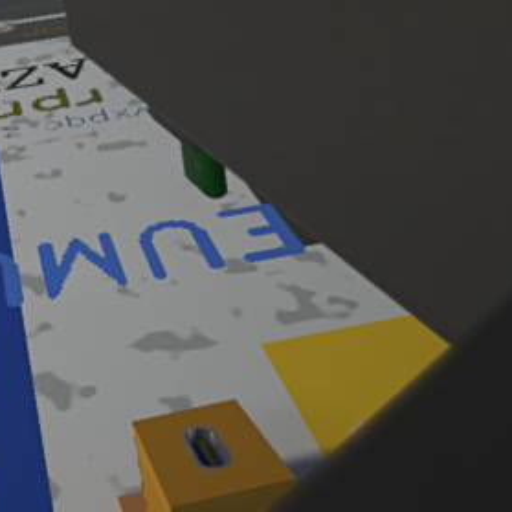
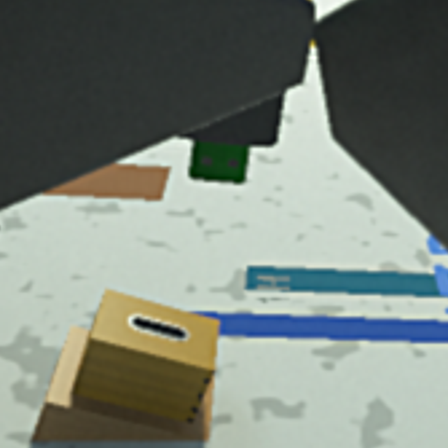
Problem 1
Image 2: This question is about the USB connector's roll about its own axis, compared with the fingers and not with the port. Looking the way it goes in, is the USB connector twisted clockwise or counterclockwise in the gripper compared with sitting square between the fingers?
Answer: It's twisted clockwise in the gripper.
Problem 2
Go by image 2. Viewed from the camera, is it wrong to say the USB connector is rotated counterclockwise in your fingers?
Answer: Yes
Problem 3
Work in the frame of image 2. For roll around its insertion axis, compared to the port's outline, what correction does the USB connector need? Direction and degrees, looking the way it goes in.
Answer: Clockwise 5°
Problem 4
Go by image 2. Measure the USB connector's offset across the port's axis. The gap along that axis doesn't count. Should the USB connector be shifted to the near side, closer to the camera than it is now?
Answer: No
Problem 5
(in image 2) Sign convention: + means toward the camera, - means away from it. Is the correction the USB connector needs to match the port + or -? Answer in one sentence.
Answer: The correction is -.
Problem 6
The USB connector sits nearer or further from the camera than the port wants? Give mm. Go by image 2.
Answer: Nearer, 4 mm.
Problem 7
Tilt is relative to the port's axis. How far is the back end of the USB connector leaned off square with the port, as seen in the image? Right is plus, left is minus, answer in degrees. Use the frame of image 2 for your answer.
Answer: -12°
